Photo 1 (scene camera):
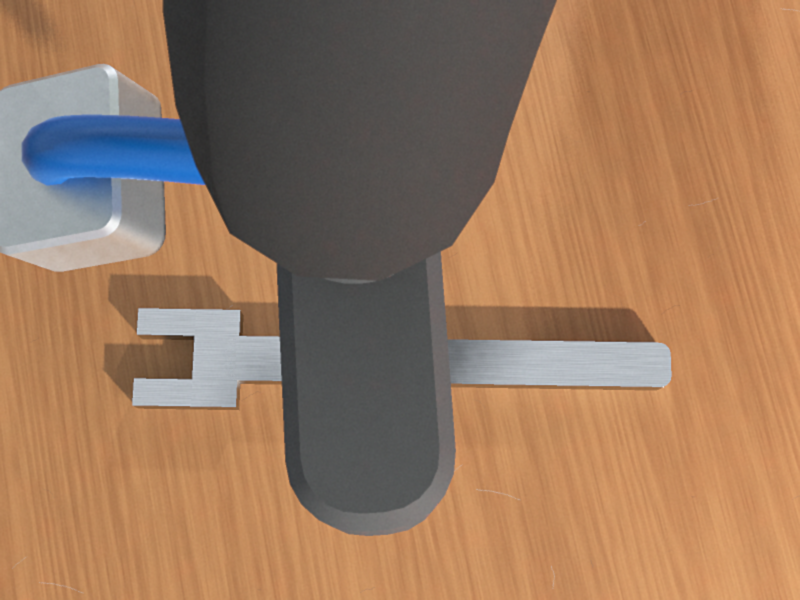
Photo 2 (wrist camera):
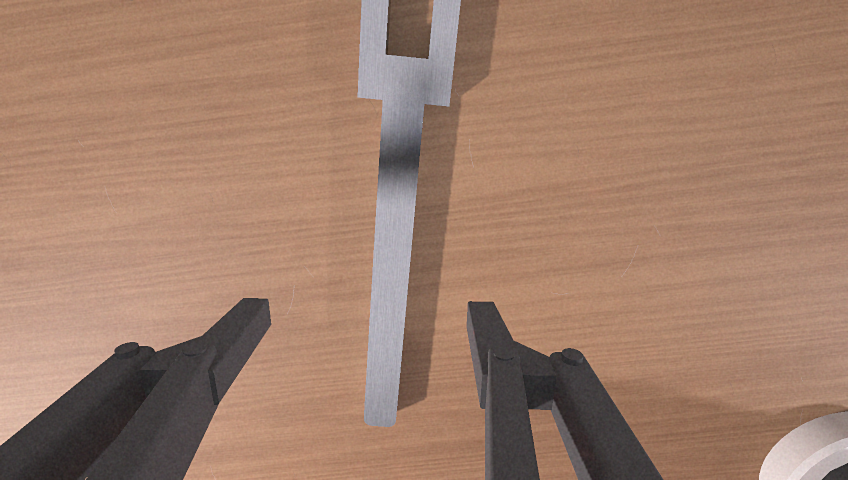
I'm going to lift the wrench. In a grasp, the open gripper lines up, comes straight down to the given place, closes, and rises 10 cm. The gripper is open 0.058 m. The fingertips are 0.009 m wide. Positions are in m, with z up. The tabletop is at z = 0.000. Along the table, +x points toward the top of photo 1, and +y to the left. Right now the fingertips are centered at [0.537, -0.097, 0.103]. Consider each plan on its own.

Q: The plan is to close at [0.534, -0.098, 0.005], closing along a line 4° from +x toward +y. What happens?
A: It's held firmly, and lifts cleanly.

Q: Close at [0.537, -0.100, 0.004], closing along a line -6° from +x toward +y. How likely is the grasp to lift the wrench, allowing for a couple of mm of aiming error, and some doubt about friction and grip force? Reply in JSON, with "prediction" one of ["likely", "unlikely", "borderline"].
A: {"prediction": "likely"}

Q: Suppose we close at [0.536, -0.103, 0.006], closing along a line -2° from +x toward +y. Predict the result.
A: It's held firmly, and lifts cleanly.

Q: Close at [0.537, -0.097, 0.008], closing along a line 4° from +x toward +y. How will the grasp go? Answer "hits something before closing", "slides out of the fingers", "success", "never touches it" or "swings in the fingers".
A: success

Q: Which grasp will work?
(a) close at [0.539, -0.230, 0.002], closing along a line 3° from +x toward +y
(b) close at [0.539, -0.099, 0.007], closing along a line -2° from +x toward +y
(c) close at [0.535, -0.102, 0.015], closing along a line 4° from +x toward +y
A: (b)

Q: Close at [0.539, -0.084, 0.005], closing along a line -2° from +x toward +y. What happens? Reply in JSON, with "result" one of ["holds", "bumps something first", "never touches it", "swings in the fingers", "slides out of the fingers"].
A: {"result": "holds"}
